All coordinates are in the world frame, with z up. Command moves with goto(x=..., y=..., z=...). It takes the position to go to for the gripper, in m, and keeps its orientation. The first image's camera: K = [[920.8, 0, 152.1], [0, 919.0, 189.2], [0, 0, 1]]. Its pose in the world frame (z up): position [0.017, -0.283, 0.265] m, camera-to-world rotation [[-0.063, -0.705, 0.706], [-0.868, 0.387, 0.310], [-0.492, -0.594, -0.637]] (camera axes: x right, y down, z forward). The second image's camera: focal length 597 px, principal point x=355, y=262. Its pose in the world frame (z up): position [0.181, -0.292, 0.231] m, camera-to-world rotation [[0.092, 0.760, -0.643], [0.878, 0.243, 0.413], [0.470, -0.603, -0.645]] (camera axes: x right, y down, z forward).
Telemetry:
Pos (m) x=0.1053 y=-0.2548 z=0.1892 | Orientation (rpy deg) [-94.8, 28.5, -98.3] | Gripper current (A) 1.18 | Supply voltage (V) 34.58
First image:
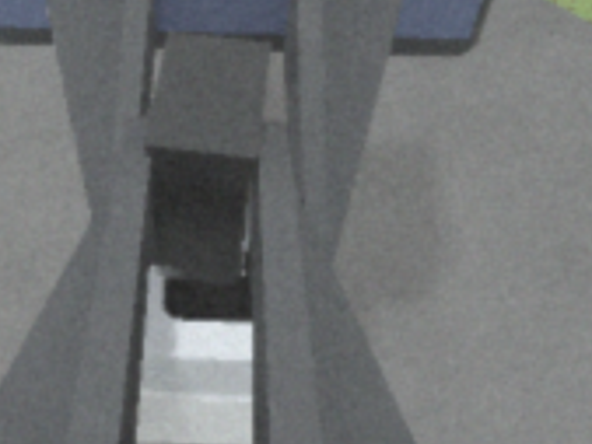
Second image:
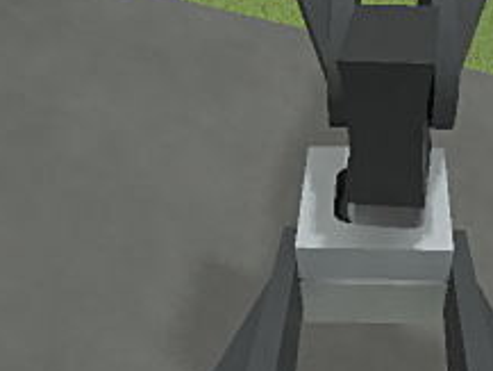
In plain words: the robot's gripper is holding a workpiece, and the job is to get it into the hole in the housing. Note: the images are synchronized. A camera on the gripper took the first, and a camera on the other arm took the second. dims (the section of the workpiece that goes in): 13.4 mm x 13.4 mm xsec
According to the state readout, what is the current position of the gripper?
x=0.1053 y=-0.2548 z=0.1892
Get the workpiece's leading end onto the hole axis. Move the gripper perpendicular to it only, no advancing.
goto(x=0.1003, y=-0.2565, z=0.1883)
